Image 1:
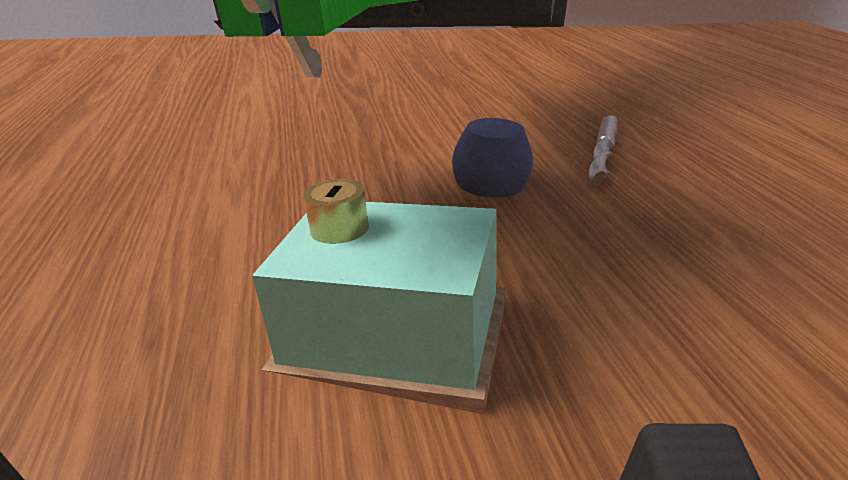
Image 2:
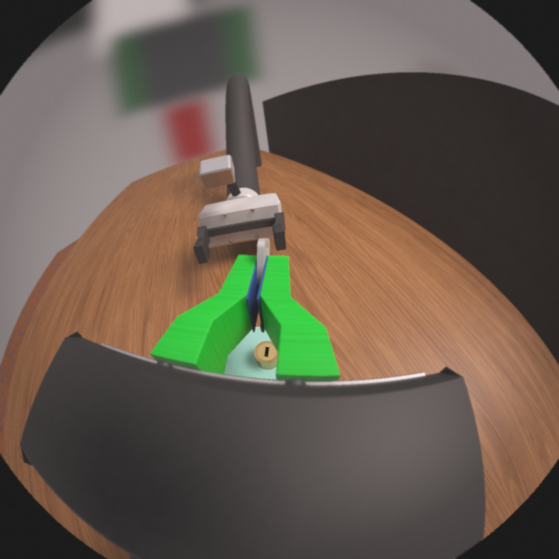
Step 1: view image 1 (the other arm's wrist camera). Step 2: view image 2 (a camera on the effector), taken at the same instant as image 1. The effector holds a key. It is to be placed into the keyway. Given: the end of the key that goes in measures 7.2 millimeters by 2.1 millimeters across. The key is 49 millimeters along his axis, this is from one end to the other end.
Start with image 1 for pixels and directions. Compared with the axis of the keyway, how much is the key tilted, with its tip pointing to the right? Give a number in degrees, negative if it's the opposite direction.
14

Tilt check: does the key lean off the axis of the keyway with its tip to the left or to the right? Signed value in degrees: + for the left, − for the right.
-14

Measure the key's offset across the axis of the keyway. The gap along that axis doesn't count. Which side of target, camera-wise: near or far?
Far.

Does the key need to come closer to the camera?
Yes.

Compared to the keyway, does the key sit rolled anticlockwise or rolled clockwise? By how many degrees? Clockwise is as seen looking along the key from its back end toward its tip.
0 degrees

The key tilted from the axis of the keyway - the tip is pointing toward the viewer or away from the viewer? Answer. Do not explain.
Away

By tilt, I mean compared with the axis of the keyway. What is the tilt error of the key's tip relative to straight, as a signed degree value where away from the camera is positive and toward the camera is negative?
+30°
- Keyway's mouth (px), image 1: [333, 191]
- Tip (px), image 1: [317, 74]
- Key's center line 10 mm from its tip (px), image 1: [303, 46]
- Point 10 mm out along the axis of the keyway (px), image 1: [328, 159]
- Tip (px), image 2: [263, 331]
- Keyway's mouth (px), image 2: [266, 351]
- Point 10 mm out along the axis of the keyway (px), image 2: [265, 345]
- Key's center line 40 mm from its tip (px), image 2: [264, 257]
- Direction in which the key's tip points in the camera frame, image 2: [-0.03, 0.98, 0.18]
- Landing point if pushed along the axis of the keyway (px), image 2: [267, 355]
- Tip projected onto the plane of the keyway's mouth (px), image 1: [335, 187]
